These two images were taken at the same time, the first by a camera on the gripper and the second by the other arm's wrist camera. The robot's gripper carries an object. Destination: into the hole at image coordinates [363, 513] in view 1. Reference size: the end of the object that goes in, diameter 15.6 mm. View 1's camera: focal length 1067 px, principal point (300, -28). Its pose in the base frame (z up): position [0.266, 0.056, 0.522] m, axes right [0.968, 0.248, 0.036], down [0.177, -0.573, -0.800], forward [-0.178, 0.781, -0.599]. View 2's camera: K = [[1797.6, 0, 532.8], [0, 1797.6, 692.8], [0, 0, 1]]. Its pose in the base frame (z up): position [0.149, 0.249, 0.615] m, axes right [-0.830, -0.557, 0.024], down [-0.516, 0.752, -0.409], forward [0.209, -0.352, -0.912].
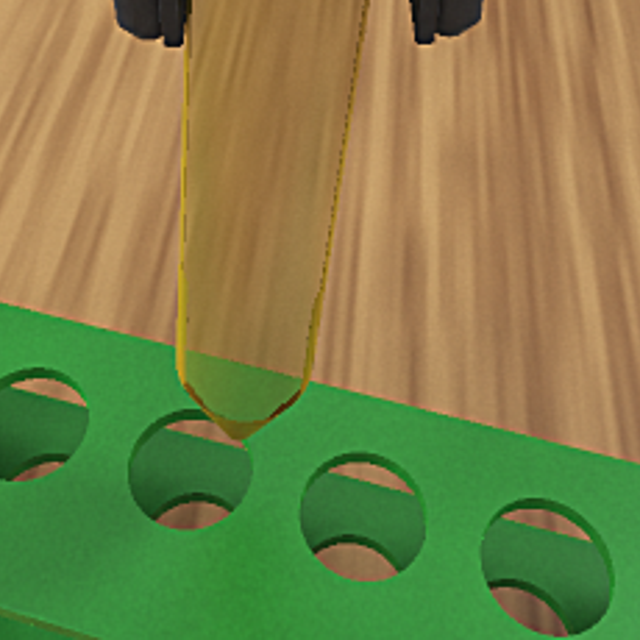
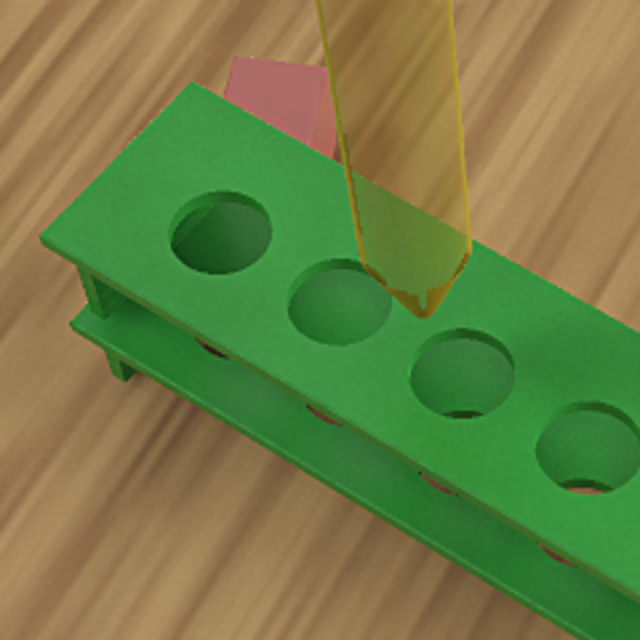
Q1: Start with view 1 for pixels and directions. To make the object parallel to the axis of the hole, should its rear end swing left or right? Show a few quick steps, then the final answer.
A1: Lower end at (239, 425)
50 mm back along its center line: (265, 133)
If it were straight, that would be at (240, 135)
The difference has a component of 24.9 px right
At about 10.6 px/mm, that's 24.9 / 10.6 = 2.3 mm
Its rear end leans asin(2.3 / 50) = 3° that way, so its lower end points left
Final answer: left
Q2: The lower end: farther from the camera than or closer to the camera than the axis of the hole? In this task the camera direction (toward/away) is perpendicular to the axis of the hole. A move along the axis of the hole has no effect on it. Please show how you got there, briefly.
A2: View 1: lower end at (239, 425), hole at (363, 513)
View 2: lower end at (423, 307), hole at (339, 301)
Let g be the gap along the axis, d the offset away from view 1's camera, and s the offset to the right in view 1
s ≈ -16.1 mm
In view 1 it looks 6.7 mm out along the axis: 0.45 g + 0.89 d + 0.11 s = 6.7
In view 2 it looks -2.1 mm out along the axis: 0.6 g - 0.68 d + 0.42 s = -2.1
Solving: g = 11.8 mm, d = 3.6 mm
Final answer: farther
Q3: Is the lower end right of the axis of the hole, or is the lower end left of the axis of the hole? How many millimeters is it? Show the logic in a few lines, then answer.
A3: Lower end at (239, 425), hole at (363, 513)
Gap along the axis ≈ 11.9 mm
Pushed straight in, it lands at (238, 475)
Its miss has a component of 127.0 px left
Scale that way ≈ 7.87 px/mm
Offset = 127.0 / 7.87 = 16.1 mm
Final answer: 16.1 mm left
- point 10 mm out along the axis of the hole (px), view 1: (369, 472)
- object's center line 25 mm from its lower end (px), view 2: (408, 191)
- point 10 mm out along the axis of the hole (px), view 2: (334, 260)
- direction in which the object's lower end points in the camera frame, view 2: [0.02, 0.42, 0.91]
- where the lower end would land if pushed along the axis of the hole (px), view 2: (425, 355)
